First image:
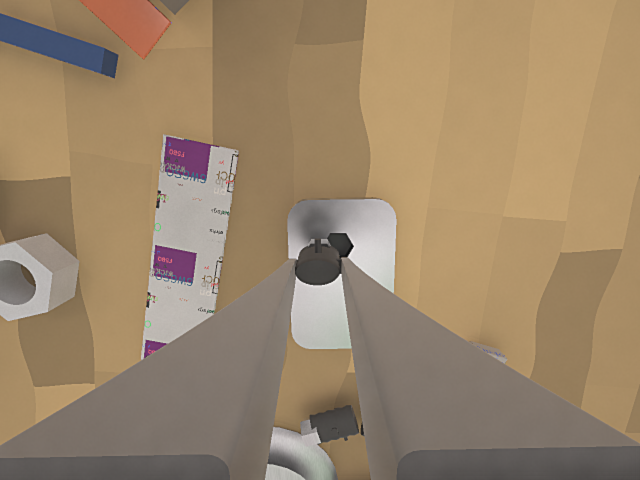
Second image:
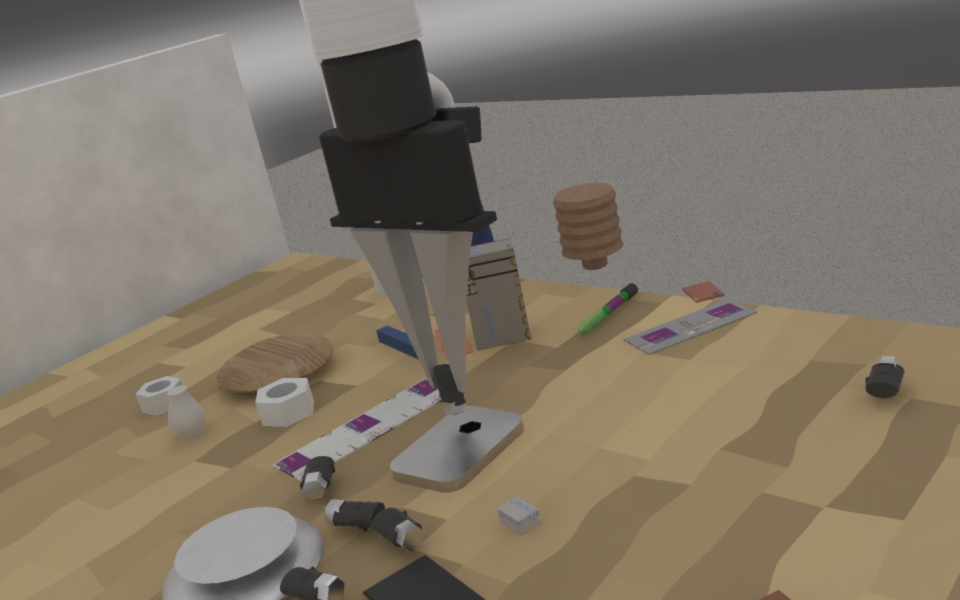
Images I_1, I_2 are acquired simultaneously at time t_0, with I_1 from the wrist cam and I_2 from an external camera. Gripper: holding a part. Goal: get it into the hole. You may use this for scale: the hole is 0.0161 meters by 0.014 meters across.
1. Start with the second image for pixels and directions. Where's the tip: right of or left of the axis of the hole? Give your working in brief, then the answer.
Tip at (455, 410), hole at (470, 427)
Gap along the axis ≈ 11.2 mm
Pushed straight in, it lands at (458, 424)
Its miss has a component of 10.5 px left
Scale that way ≈ 1.48 px/mm
Offset = 10.5 / 1.48 = 7.1 mm
Answer: Left
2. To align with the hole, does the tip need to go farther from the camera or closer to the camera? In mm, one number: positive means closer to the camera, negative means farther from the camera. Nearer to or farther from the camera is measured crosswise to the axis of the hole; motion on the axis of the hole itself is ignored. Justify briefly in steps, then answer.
The second image: tip at (455, 410), hole at (470, 427)
The first image: tip at (319, 251), hole at (338, 246)
Let g be the gap along the axis, d the offset away from the second image's camera, and s the offset to the right in the second image
s ≈ -7.1 mm
In the second image it looks 13.2 mm out along the axis: 0.88 g + 0.47 d = 13.2
In the first image it looks 0.8 mm out along the axis: 0.26 g - 0.82 d - 0.51 s = 0.8
Solving: g = 11.3 mm, d = 7.0 mm
Answer: 7.0
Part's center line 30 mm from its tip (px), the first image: (317, 271)
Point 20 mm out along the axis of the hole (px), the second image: (464, 401)
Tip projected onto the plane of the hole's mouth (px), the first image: (319, 246)
